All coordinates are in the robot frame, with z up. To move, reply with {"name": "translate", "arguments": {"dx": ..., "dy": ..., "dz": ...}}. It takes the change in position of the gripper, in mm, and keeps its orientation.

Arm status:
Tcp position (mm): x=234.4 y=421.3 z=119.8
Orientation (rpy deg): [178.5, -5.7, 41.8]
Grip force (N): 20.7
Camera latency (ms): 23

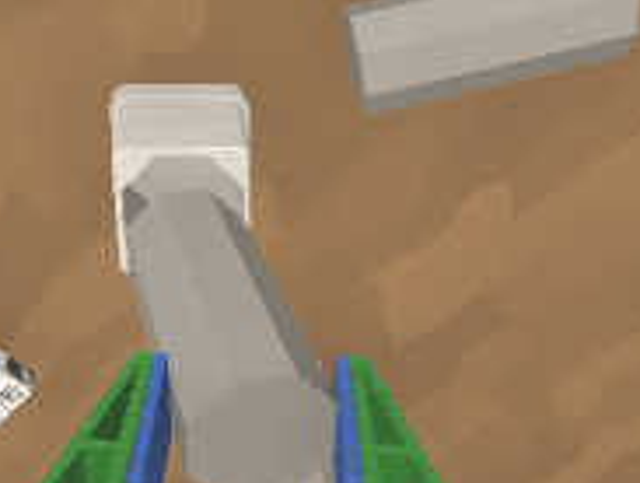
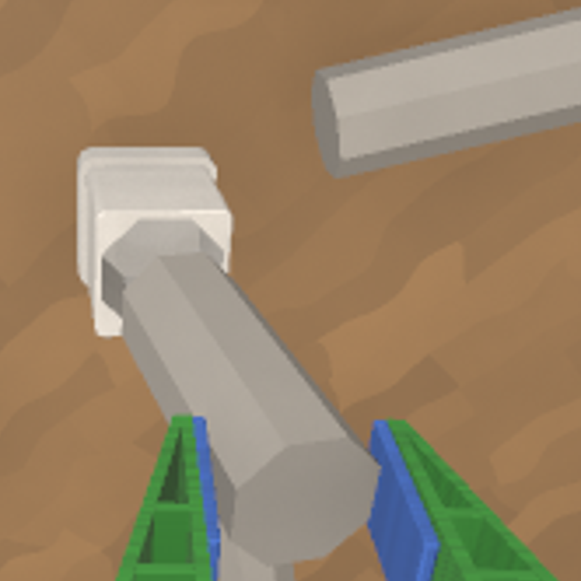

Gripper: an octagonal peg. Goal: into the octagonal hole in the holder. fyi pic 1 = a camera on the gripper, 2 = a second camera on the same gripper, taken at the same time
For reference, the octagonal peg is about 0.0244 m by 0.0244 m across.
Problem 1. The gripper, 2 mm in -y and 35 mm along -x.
{"name": "translate", "arguments": {"dx": -35.0, "dy": -2.0, "dz": 0.0}}
